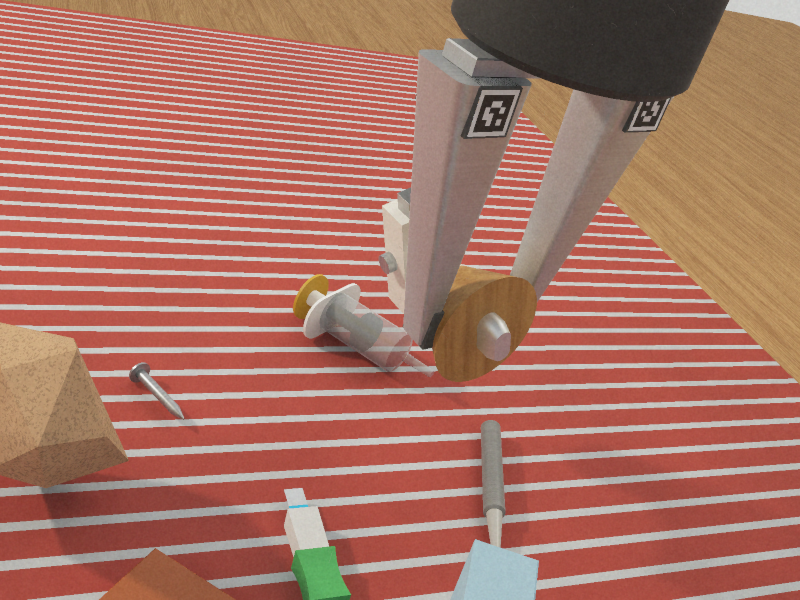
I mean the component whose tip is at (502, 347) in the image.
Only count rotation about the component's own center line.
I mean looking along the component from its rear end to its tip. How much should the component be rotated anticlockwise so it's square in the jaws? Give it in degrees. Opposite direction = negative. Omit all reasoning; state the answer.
20.0
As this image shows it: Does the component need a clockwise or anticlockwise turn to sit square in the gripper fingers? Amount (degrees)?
20.0 degrees clockwise
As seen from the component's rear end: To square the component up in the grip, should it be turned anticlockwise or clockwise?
anticlockwise
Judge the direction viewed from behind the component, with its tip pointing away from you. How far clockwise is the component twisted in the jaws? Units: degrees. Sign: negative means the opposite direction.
20.0
